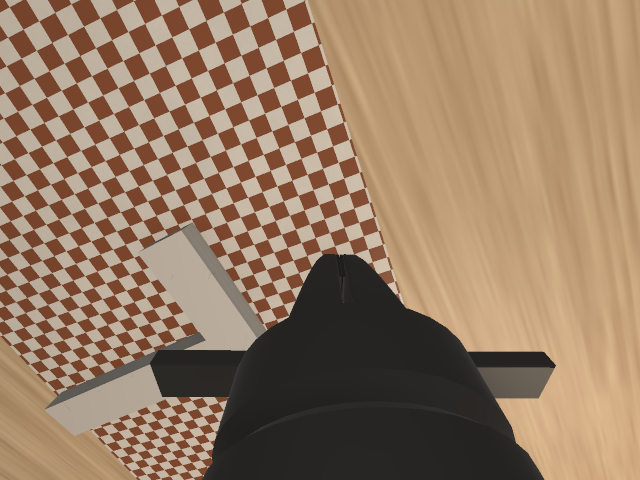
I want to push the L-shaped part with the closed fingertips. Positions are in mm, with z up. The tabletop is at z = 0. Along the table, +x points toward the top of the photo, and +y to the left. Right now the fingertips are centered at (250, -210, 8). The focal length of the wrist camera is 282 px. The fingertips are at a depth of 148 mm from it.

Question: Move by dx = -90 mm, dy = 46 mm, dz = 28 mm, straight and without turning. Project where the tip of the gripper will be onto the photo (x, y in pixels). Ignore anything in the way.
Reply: (253, 437)

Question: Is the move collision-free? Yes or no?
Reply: Yes

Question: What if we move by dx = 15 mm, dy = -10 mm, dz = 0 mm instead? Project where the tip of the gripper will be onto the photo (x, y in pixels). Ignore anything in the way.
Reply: (358, 240)

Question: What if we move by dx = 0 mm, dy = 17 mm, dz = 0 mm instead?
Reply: (306, 266)

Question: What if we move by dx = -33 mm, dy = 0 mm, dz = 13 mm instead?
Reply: (338, 334)

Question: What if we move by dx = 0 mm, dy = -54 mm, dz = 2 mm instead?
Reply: (443, 268)
